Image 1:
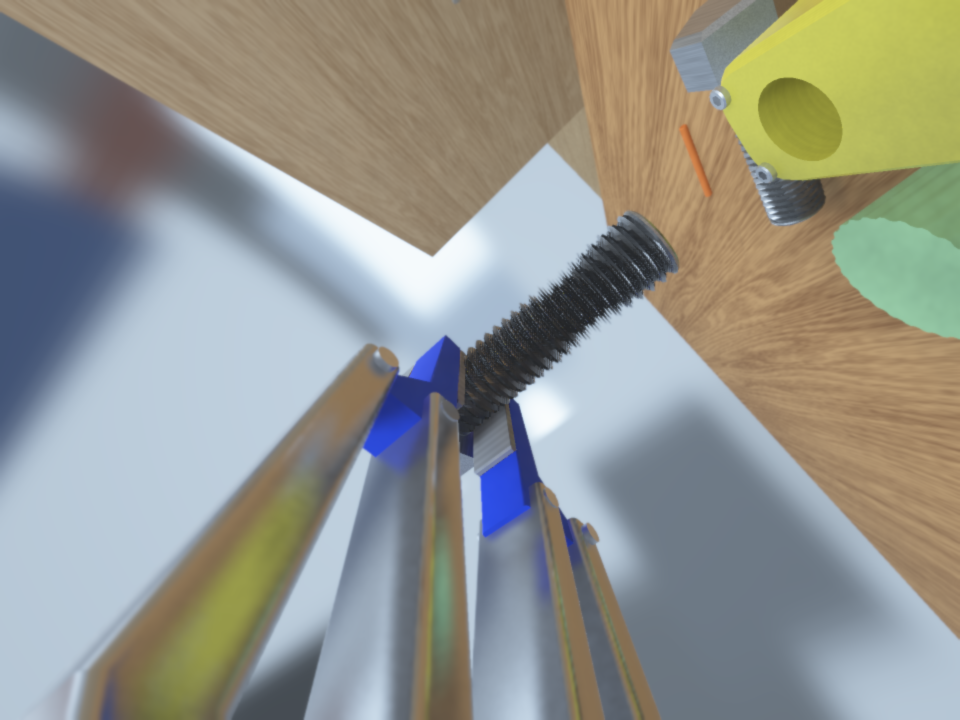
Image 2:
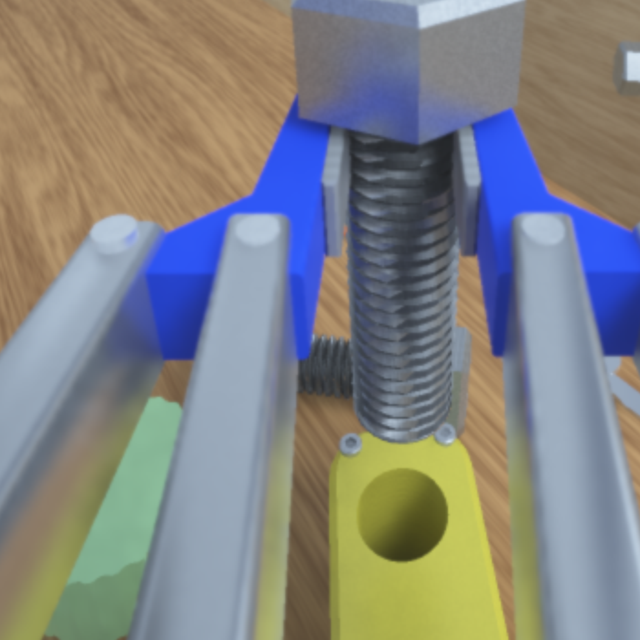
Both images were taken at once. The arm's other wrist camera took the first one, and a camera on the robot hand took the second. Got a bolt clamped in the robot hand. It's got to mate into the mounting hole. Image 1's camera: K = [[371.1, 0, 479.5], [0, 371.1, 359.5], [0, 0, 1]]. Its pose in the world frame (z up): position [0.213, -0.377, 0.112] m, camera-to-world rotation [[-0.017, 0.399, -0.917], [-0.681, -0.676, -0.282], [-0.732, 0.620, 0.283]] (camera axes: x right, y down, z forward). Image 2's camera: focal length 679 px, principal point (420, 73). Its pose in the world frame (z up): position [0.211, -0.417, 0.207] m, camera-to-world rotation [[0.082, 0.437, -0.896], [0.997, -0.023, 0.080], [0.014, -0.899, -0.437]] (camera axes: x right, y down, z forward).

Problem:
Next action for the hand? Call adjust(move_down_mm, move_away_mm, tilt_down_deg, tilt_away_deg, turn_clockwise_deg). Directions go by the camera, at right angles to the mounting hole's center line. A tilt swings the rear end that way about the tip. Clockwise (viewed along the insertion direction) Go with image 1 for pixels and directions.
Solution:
adjust(0.0, 0.0, 0, 0, 0)

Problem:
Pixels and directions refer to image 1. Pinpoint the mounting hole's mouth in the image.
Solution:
(796, 121)

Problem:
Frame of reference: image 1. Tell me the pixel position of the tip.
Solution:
(653, 239)

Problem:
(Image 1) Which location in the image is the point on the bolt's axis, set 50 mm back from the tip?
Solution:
(500, 365)

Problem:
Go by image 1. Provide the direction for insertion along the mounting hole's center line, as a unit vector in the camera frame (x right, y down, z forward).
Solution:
[0.73, -0.62, -0.28]

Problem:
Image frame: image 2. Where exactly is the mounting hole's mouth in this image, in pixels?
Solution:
(402, 512)

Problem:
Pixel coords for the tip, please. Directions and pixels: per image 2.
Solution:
(403, 401)

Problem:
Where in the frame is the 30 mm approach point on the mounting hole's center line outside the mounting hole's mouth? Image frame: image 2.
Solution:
(402, 421)

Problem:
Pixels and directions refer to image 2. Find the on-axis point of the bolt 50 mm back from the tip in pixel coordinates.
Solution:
(403, 196)

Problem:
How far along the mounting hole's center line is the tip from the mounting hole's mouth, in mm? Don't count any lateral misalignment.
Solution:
36.0 mm

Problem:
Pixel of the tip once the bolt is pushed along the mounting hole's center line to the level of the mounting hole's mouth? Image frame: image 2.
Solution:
(402, 512)

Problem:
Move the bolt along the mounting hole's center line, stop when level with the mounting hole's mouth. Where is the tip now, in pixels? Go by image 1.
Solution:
(796, 121)

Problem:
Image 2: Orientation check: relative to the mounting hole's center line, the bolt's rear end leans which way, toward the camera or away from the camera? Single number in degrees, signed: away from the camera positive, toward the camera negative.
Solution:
0
